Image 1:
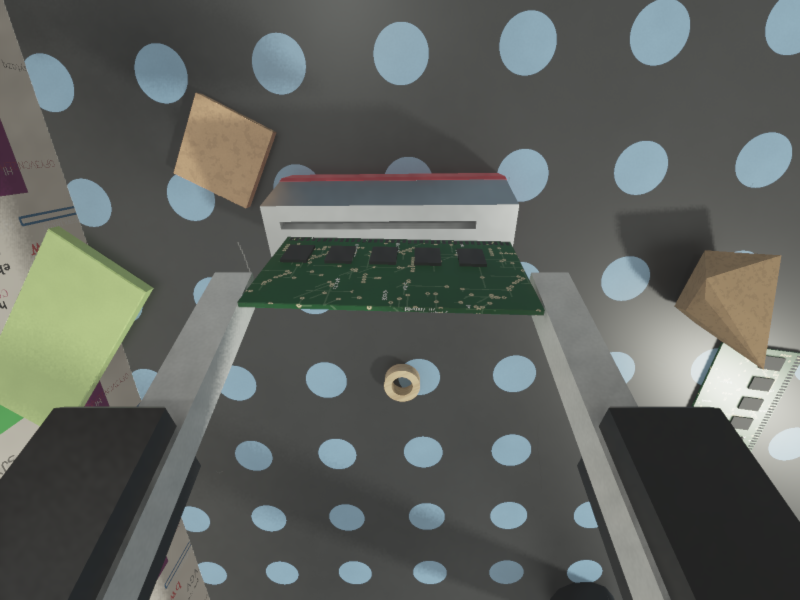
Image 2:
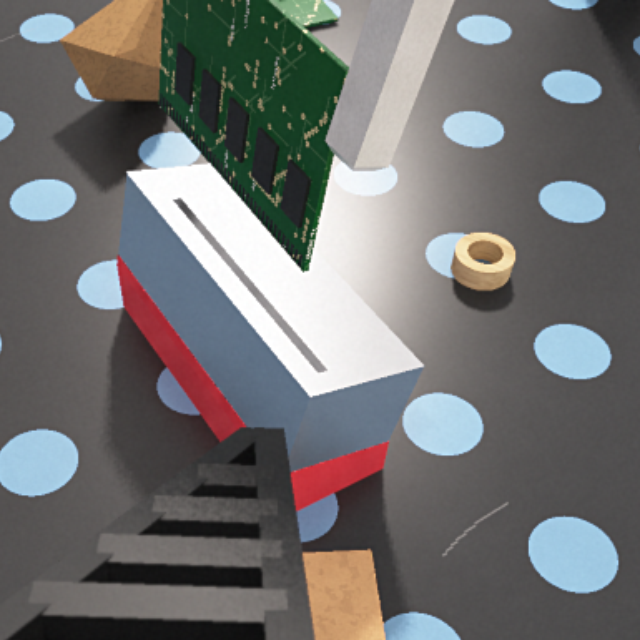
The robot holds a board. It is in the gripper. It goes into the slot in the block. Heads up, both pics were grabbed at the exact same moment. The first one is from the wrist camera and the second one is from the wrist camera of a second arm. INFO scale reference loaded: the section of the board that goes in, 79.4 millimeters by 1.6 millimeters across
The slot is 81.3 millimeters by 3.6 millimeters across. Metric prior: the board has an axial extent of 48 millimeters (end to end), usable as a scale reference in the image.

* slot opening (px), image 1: (377, 225)
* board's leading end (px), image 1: (397, 240)
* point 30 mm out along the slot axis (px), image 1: (370, 261)
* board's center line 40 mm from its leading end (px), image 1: (390, 295)
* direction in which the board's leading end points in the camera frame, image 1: [0.04, -0.49, 0.87]
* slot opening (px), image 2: (243, 278)
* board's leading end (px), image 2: (227, 181)
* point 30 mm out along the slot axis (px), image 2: (267, 178)
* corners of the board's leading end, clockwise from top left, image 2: (161, 108), (166, 107), (304, 267), (299, 268)
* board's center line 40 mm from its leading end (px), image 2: (245, 18)
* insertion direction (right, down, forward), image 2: [-0.21, 0.63, 0.75]
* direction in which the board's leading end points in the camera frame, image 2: [-0.13, 0.59, 0.79]
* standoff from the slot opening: 24.1 mm
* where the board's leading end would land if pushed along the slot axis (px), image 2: (211, 260)
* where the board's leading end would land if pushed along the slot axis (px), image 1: (400, 213)
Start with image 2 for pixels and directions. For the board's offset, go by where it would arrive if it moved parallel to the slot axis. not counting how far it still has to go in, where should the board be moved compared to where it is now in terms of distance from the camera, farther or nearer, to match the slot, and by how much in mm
nearer, 4.6 mm
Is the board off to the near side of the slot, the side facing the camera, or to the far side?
far
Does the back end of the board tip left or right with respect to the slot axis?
left
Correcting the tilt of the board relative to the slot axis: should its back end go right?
yes
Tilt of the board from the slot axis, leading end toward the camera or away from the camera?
away
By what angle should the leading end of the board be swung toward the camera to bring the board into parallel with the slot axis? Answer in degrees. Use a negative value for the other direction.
4
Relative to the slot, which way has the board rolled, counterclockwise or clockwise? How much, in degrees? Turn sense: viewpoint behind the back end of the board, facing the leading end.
clockwise, 1°
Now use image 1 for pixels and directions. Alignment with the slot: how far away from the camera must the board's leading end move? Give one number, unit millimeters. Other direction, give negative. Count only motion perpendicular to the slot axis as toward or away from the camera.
6.7
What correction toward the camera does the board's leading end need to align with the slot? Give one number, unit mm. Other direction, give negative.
-6.7
